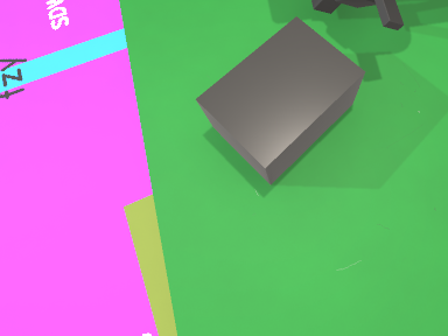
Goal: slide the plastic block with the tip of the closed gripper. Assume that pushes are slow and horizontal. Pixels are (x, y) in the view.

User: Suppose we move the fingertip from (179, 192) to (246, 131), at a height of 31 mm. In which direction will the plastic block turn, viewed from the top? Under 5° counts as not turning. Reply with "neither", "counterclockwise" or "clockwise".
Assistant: neither
